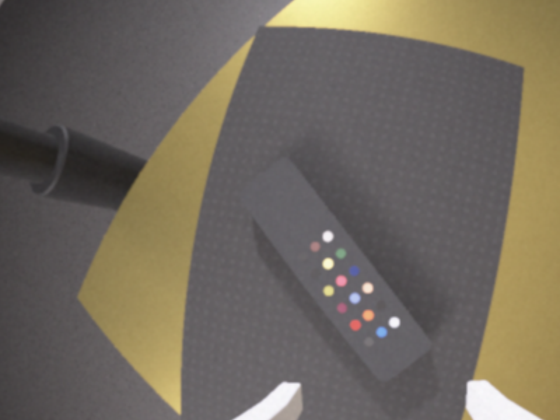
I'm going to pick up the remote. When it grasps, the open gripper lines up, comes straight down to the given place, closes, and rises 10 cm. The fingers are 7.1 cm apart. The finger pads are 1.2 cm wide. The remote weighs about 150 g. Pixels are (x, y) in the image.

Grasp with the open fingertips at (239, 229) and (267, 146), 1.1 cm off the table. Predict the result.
It slips out as the fingers close.
